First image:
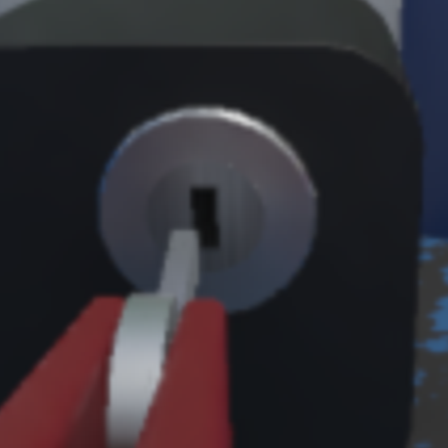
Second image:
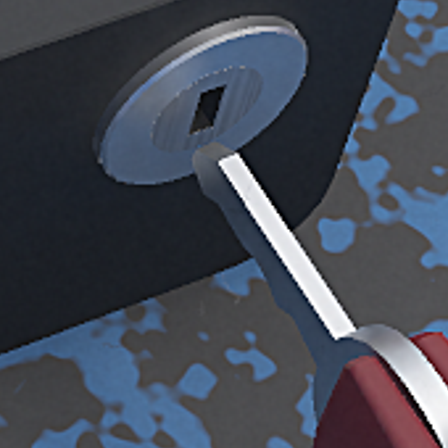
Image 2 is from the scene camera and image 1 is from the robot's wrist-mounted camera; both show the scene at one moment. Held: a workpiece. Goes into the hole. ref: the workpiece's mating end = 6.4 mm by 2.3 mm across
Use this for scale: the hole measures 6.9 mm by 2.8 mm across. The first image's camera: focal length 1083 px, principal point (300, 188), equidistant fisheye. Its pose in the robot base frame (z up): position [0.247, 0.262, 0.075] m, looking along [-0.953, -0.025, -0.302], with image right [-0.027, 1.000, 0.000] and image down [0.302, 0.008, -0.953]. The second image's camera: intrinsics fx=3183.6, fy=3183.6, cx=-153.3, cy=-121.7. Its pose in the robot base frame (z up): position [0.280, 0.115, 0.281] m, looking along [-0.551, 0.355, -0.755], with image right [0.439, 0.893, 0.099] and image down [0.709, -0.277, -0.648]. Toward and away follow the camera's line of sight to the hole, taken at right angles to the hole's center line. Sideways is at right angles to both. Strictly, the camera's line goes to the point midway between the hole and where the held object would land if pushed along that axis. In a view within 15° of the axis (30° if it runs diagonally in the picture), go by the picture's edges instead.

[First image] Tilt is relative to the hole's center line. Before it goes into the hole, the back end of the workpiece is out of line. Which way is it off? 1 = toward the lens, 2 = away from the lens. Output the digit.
2
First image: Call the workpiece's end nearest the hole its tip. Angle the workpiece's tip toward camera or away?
away
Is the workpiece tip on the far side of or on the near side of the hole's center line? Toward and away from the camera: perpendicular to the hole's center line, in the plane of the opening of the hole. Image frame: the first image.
far side
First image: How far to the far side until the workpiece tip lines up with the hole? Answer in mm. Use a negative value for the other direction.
-3
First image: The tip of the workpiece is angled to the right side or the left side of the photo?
It is angled to the left side.
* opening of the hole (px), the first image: (205, 217)
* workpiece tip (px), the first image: (187, 247)
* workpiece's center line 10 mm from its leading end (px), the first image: (179, 292)
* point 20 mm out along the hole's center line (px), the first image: (179, 292)
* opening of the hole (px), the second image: (206, 109)
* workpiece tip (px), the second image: (203, 150)
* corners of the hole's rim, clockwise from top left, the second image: (200, 92), (226, 83), (212, 126), (187, 135)
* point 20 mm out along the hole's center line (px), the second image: (314, 270)
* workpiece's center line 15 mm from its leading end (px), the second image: (286, 275)
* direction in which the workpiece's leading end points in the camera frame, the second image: [-0.47, -0.75, 0.47]
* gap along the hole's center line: 3 mm
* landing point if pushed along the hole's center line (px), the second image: (188, 128)
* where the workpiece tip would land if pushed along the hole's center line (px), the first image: (191, 237)
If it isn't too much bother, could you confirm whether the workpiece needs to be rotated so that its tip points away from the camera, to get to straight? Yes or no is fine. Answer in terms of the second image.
Yes
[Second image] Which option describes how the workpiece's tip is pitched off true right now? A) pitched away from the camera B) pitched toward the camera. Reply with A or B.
B
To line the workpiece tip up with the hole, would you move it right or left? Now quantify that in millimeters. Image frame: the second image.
2 mm right
